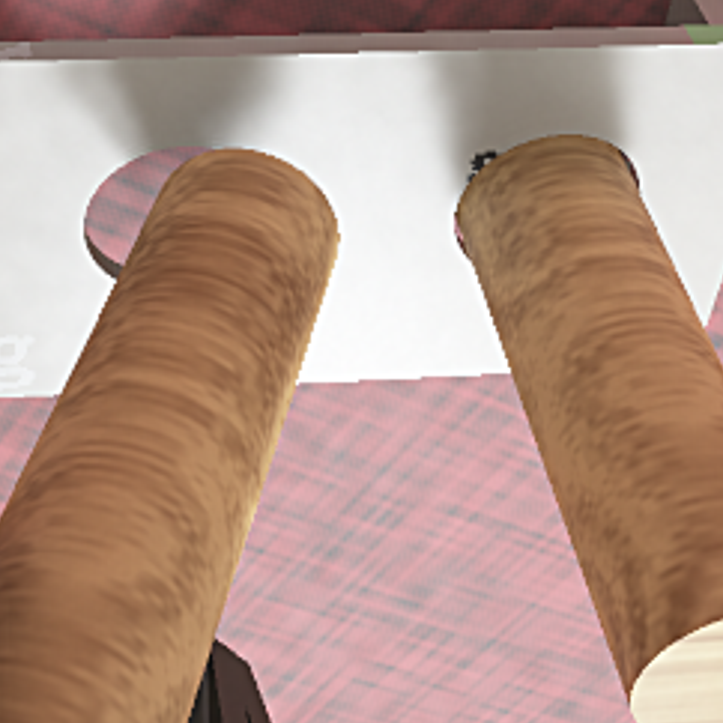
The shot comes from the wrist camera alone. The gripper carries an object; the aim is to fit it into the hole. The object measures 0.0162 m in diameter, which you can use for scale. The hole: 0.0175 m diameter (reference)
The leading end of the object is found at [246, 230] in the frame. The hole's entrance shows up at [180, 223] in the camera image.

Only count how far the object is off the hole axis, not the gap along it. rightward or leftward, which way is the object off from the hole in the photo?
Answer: rightward
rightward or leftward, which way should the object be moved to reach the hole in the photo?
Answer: leftward
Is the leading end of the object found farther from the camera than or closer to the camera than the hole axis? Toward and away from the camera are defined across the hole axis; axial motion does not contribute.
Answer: closer
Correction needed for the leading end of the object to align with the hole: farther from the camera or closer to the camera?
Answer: farther
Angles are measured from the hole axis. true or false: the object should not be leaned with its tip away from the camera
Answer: true
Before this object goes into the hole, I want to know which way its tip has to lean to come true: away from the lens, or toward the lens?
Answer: Toward the lens
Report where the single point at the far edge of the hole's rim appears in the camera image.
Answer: [195, 291]
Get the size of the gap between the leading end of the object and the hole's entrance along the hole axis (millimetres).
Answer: 6.6
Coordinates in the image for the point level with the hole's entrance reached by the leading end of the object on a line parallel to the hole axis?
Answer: [235, 181]
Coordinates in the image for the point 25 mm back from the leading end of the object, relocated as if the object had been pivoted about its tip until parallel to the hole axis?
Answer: [295, 447]
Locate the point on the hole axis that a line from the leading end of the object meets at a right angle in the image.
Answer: [189, 272]
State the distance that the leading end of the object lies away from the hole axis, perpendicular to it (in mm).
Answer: 6.6
